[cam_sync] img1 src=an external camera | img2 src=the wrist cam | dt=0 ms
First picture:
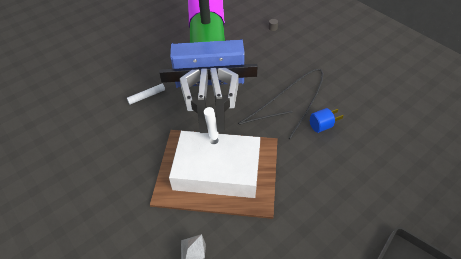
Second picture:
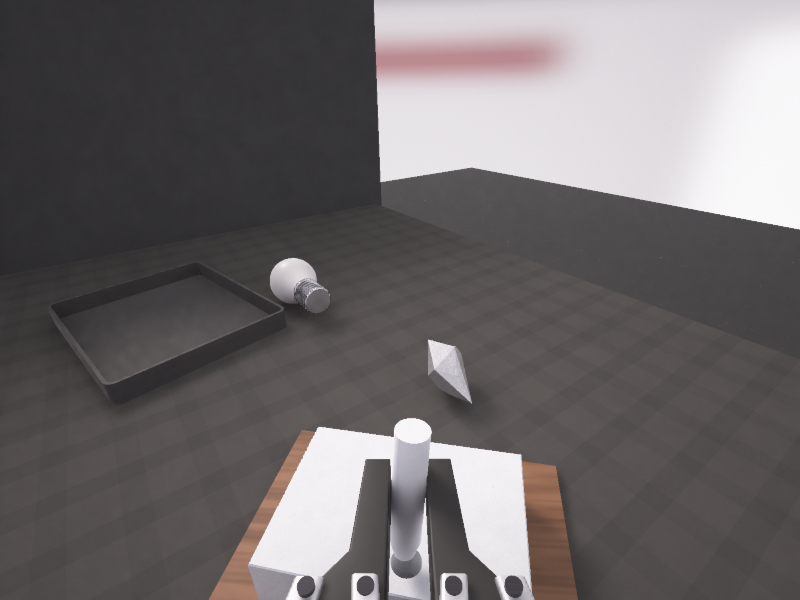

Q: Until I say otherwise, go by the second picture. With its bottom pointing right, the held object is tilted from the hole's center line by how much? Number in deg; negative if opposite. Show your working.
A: Bottom at (404, 550)
50 mm back along its center line: (411, 443)
If it were straight, that would be at (402, 453)
The difference has a component of 10.0 px right
At about 3.15 px/mm, that's 10.0 / 3.15 = 3.2 mm
Its tail end leans asin(3.2 / 50) = 4° that way, so its bottom points left
Final answer: -4

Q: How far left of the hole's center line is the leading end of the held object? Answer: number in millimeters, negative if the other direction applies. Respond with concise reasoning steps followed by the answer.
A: Bottom at (404, 550), hole at (406, 561)
Gap along the axis ≈ 6.9 mm
Pushed straight in, it lands at (404, 561)
Its miss has a component of 2.0 px left
Scale that way ≈ 2.66 px/mm
Offset = 2.0 / 2.66 = 0.8 mm
Final answer: 0.8

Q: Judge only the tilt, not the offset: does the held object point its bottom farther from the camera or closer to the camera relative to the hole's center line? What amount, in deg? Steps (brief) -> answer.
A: If it were straight, the held object would be seen about 31° from end-on
It's seen about 36° from end-on
Its tail end leans 36 - 31 = 5° farther from the camera, so its bottom points closer to the camera
Final answer: closer, 5 degrees
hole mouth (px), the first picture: (214, 140)
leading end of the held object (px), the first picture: (214, 137)
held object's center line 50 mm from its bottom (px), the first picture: (209, 114)
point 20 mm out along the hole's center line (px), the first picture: (213, 130)
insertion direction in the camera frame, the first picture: [0.02, 0.63, 0.78]
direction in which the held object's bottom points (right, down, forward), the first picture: [0.07, 0.55, 0.83]
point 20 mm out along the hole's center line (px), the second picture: (405, 528)
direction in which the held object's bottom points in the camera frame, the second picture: [-0.05, 0.92, 0.38]
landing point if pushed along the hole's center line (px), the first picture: (214, 140)
